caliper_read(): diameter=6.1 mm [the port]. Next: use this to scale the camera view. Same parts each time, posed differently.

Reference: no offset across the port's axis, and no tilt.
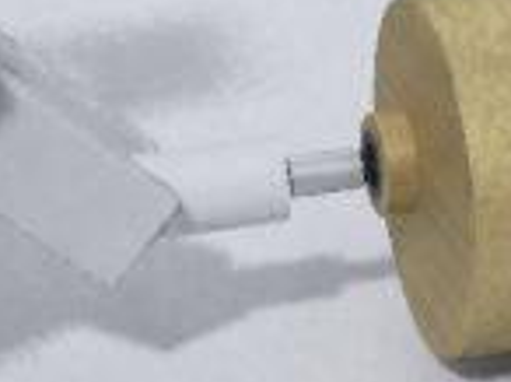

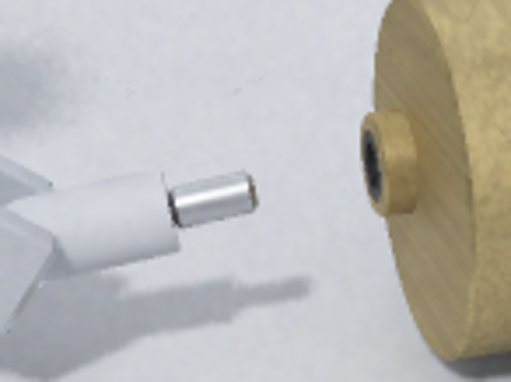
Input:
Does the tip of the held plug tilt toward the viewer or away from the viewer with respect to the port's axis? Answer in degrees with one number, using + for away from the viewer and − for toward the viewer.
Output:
-6

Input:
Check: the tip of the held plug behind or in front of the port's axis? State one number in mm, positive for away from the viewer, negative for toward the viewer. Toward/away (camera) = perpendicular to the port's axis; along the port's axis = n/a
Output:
-2

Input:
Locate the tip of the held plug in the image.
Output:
[255, 190]

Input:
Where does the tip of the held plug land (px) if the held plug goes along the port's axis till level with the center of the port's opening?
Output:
[376, 173]

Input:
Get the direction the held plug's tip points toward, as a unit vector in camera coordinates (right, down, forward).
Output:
[0.97, -0.23, 0.05]

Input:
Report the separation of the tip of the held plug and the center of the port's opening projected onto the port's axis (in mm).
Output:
16 mm

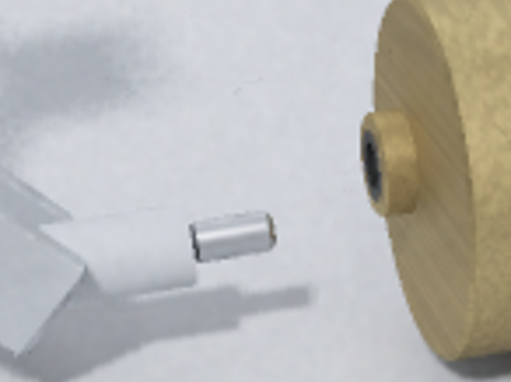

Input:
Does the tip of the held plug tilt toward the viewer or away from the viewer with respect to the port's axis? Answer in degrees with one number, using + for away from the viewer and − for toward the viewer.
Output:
-3

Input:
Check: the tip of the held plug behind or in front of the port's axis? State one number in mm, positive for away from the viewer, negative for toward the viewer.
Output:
3

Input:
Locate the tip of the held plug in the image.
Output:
[273, 229]

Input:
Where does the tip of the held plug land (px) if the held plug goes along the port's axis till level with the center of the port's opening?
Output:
[373, 214]

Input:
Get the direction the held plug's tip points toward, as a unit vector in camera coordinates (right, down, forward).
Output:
[0.98, -0.18, 0.12]

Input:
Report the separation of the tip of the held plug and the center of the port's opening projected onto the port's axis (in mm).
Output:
14 mm

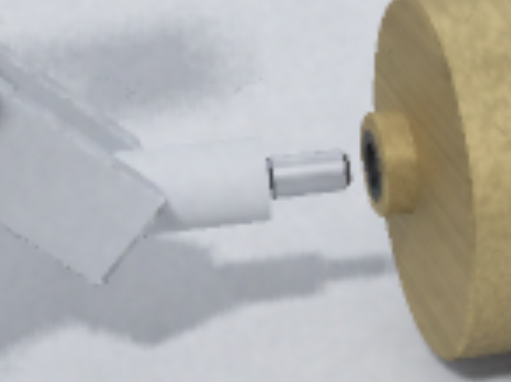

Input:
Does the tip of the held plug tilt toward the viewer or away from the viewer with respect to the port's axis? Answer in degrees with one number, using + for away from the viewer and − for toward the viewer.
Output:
-3

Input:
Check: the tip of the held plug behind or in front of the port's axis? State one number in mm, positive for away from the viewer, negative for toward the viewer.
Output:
1

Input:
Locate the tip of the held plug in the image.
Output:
[348, 169]

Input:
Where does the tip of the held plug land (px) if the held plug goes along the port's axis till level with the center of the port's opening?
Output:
[370, 166]

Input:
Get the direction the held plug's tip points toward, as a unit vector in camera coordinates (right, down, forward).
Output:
[0.98, -0.13, 0.13]

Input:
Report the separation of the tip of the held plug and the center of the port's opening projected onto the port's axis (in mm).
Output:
3 mm

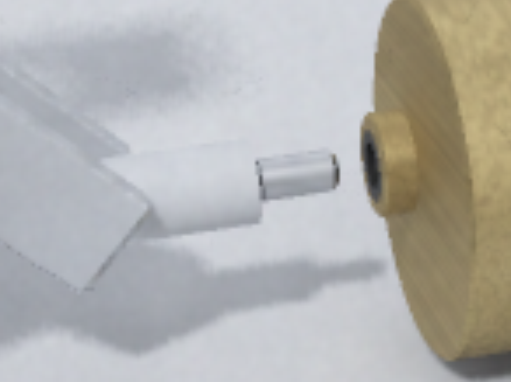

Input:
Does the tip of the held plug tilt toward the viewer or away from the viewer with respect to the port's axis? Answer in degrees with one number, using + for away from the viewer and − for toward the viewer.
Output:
0

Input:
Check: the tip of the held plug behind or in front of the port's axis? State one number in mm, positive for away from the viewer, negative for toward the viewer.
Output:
0

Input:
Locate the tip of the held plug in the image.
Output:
[336, 169]

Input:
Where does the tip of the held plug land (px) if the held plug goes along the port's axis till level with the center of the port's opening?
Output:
[371, 164]

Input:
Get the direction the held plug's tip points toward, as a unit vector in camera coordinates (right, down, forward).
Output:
[0.97, -0.17, 0.17]

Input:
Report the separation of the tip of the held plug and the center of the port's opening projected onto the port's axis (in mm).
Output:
5 mm

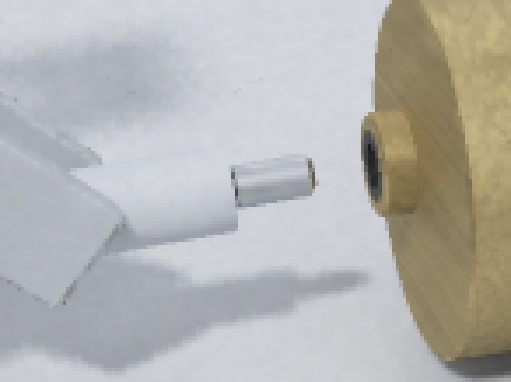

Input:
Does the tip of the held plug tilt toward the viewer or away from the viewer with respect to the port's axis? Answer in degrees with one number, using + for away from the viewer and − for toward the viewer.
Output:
1

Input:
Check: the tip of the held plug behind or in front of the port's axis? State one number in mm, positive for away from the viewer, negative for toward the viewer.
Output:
-4

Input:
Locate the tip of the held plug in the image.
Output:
[312, 173]

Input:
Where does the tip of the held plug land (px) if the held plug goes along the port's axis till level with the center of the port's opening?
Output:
[377, 164]

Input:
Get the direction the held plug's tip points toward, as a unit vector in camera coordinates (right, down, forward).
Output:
[0.96, -0.20, 0.19]

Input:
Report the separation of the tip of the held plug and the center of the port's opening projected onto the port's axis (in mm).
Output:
9 mm
